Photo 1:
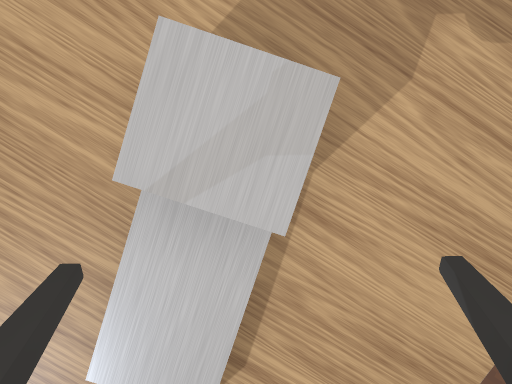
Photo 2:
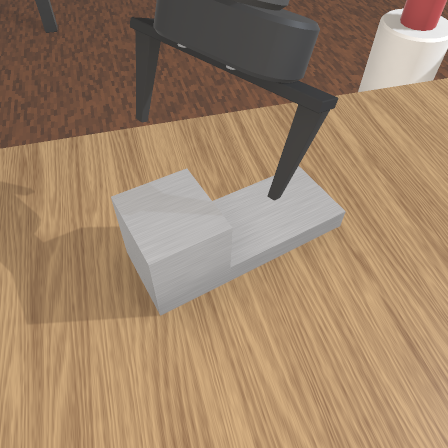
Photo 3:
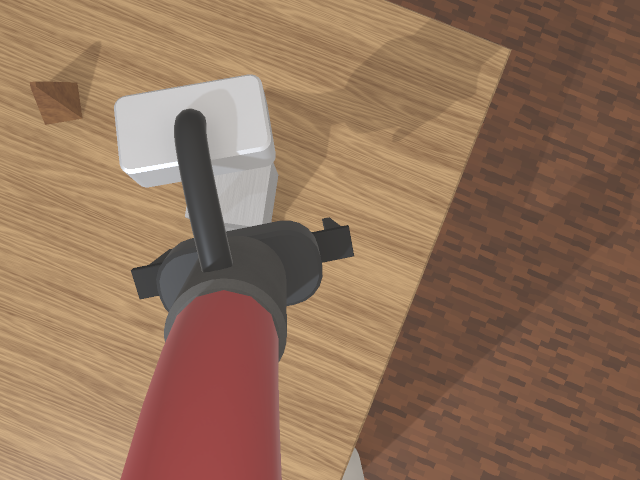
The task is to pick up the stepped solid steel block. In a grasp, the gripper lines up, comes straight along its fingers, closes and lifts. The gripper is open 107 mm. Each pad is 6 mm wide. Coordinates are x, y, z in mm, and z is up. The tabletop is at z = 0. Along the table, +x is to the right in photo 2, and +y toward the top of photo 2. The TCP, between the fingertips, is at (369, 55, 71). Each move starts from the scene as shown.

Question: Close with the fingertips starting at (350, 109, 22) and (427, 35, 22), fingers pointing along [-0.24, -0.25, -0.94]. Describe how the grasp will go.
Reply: The fingers miss it, and close on air.

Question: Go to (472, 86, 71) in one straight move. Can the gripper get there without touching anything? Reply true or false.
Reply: true

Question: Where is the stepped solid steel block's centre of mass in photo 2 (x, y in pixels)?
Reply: (210, 232)
